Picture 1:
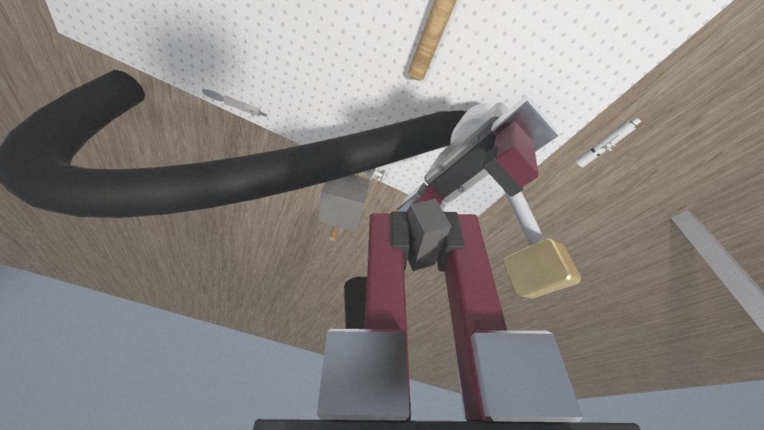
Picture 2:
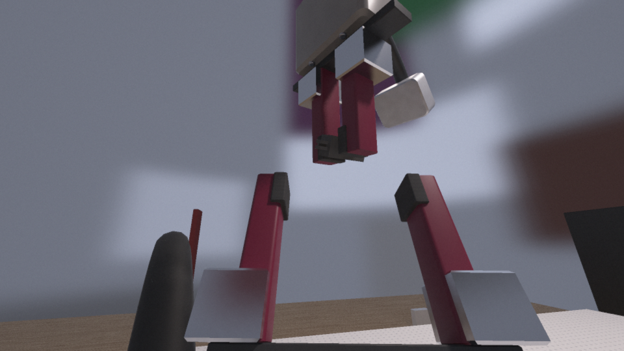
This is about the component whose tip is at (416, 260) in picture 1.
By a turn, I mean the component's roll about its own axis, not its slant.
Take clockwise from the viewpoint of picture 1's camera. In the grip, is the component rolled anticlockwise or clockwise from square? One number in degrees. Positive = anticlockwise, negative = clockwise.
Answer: 19
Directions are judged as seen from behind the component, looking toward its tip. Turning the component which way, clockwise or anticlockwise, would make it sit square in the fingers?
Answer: clockwise
